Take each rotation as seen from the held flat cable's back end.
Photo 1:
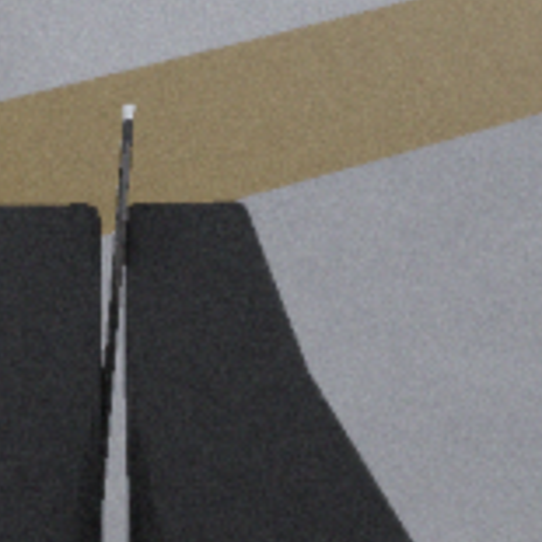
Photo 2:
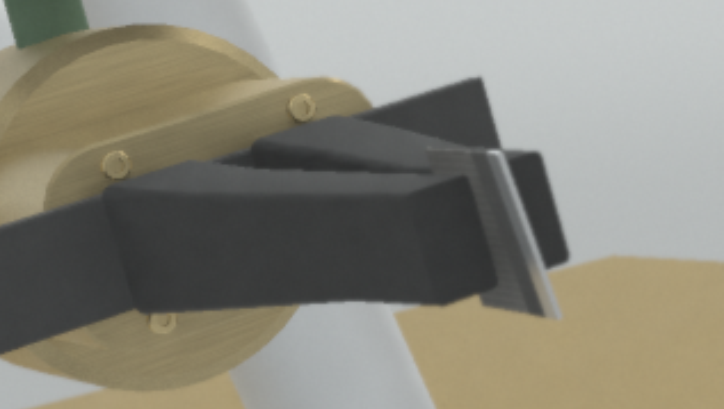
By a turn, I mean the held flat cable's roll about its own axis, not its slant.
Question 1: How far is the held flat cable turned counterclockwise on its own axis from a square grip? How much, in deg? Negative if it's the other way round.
-4.8

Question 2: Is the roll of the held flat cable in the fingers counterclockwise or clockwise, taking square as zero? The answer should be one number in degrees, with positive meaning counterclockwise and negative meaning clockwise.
-4.8
